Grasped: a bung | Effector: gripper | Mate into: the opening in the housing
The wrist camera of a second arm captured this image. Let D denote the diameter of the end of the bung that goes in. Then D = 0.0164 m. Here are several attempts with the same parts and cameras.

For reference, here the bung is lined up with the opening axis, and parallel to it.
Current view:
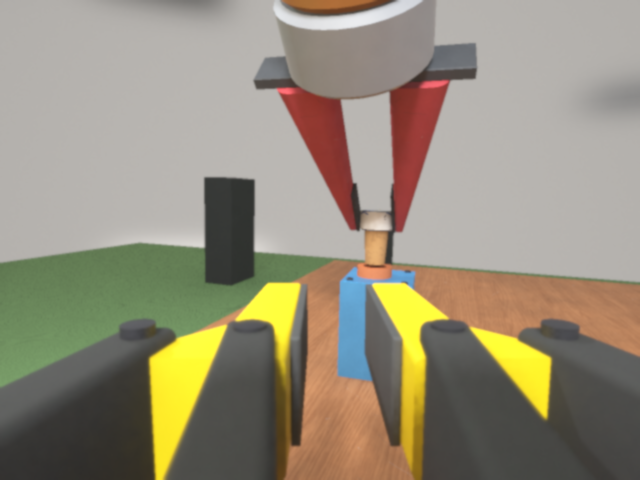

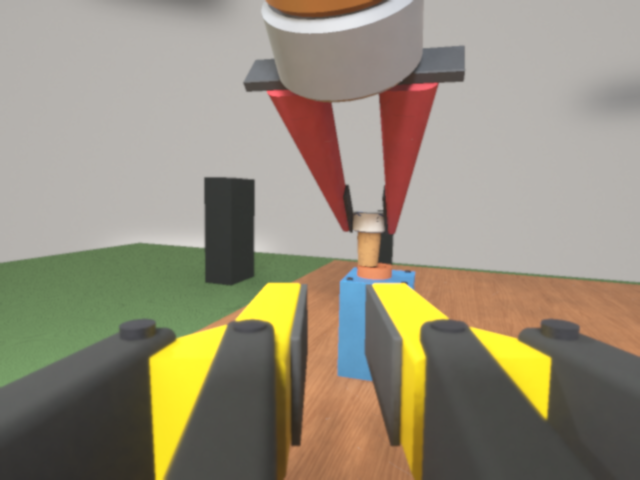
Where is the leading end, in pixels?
(367, 264)

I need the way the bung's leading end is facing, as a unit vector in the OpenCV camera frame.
[-0.03, 0.99, 0.12]

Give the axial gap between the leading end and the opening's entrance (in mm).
1

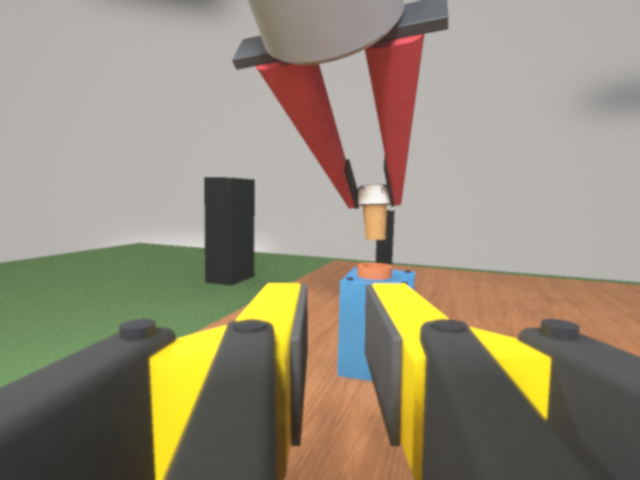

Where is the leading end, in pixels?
(375, 239)

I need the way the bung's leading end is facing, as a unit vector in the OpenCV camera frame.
[0.03, 1.00, 0.02]

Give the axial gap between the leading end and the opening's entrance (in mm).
19

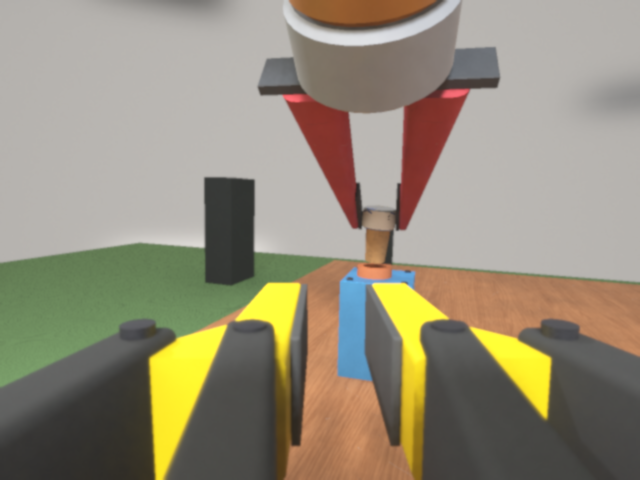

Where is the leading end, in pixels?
(374, 260)

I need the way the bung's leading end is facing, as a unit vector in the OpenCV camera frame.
[-0.07, 0.97, 0.24]

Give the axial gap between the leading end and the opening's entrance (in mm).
4

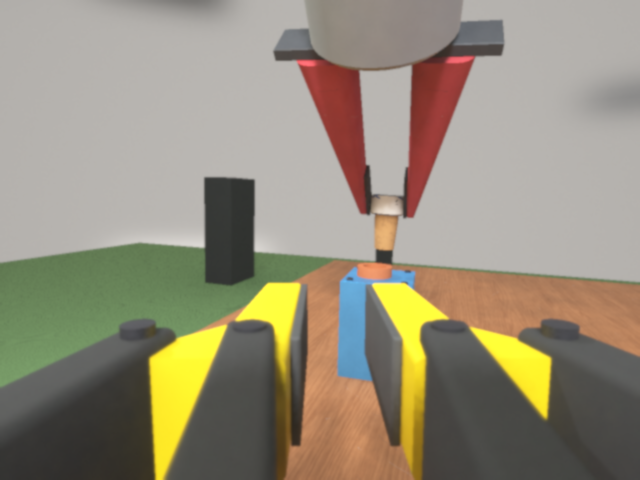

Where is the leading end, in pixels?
(383, 248)

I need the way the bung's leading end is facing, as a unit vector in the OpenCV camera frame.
[-0.06, 0.99, 0.12]

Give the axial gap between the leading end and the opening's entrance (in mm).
13

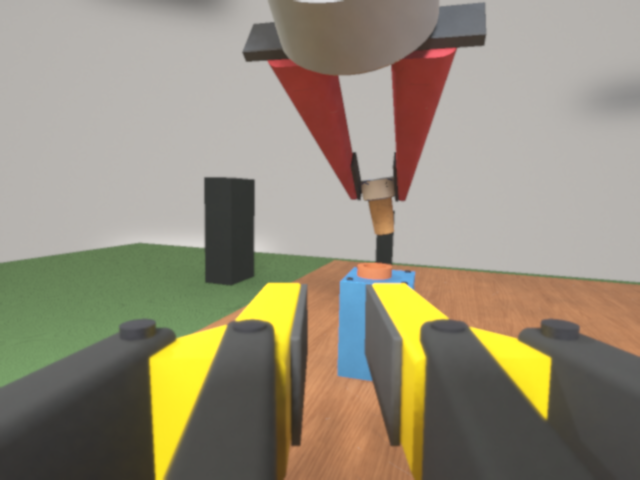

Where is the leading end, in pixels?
(384, 232)

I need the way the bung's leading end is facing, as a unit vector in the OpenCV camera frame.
[0.16, 0.97, 0.16]

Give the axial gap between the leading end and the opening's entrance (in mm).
25

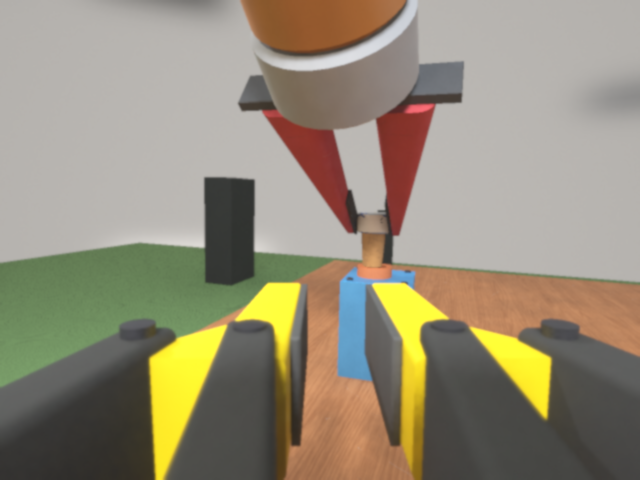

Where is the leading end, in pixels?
(372, 265)

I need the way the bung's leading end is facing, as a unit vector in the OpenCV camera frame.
[-0.02, 0.99, 0.12]

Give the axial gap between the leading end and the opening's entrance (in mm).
0

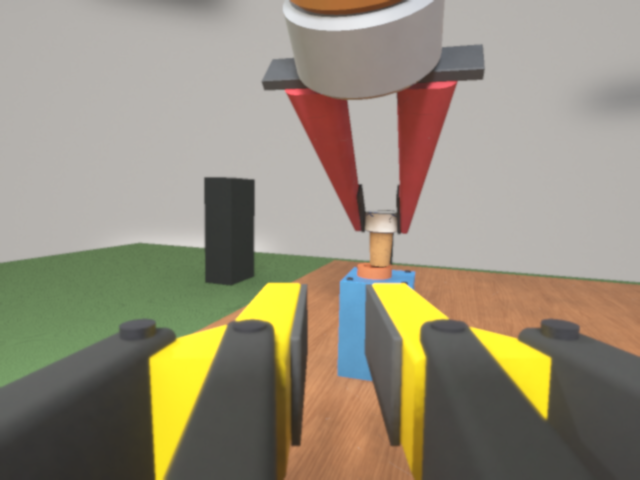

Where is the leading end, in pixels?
(379, 264)

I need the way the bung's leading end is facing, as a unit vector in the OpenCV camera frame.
[-0.02, 0.99, 0.15]

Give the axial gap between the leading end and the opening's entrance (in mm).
1
